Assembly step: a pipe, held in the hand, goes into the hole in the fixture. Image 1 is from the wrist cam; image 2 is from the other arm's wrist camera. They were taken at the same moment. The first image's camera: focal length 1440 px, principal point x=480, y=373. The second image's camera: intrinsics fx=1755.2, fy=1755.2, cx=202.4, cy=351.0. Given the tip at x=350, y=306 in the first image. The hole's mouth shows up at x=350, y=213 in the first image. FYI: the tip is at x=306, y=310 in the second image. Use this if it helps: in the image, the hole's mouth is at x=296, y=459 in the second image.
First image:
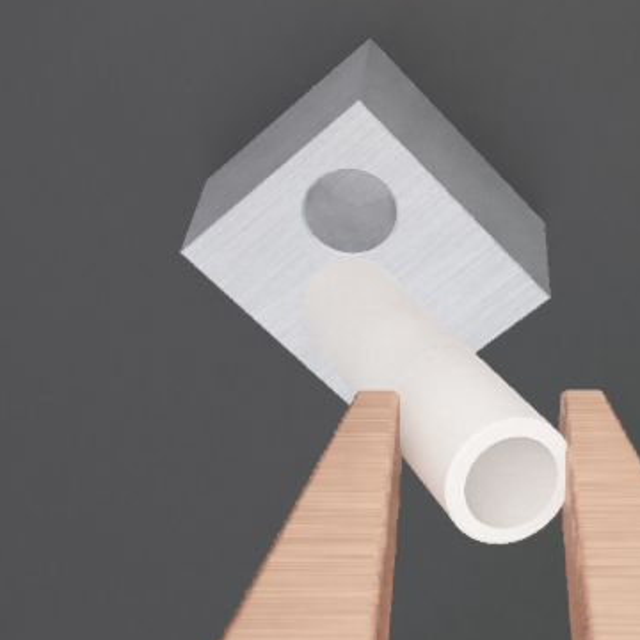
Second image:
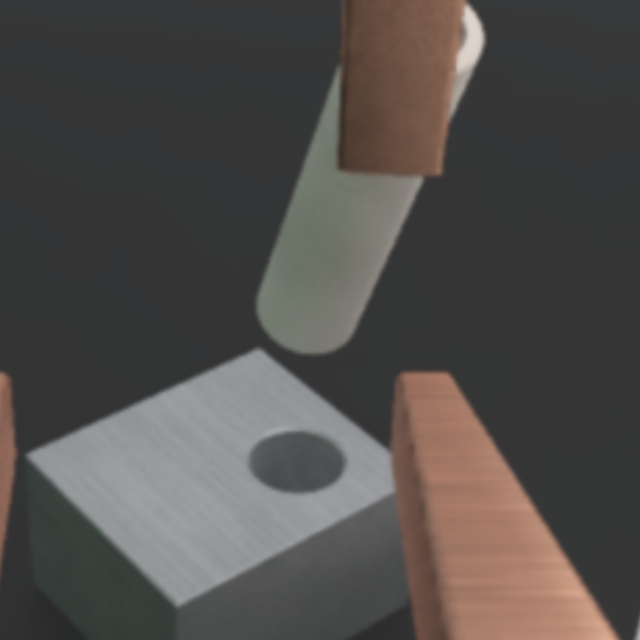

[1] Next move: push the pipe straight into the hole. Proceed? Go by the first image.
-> No. Swing the pipe's rear end 18° to the left and 15° away from the viewer, pivoting on its tip. Move the pipe 2 mm to the left and 1 mm away from the viewer. Then push it straight in.
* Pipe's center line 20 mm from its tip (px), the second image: x=336, y=237
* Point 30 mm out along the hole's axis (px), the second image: x=303, y=314
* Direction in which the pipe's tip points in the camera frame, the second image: [-0.16, 0.50, 0.85]
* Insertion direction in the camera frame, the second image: [0.00, 0.79, 0.61]
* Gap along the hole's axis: 33 mm
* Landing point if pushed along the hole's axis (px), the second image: x=298, y=469
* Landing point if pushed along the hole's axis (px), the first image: x=364, y=211
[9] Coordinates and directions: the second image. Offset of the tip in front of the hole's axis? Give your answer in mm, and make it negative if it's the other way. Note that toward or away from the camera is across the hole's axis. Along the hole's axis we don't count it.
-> 3
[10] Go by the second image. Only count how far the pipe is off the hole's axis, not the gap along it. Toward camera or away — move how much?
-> 3 mm away from the camera.
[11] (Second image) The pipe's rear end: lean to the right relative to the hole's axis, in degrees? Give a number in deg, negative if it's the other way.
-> 11
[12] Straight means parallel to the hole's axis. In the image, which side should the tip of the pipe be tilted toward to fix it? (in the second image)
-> Right
